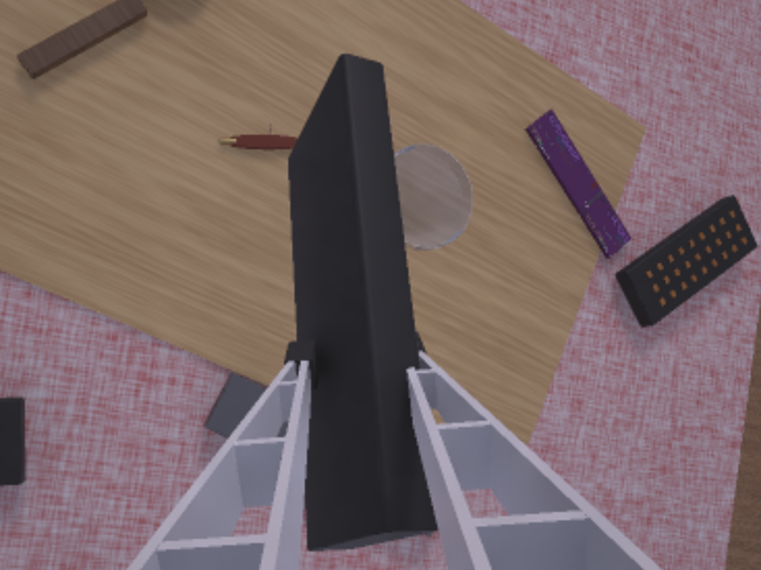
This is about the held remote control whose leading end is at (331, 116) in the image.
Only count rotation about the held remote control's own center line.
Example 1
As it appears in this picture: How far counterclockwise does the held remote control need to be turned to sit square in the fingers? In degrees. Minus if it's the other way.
25.4
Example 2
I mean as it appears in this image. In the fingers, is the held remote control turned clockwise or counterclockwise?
clockwise
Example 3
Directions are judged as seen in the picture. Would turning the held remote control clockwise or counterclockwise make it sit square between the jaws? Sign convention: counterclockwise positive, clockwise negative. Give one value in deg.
25.4
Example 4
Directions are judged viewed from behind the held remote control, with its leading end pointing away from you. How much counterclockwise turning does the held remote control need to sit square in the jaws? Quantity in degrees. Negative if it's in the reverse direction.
25.4
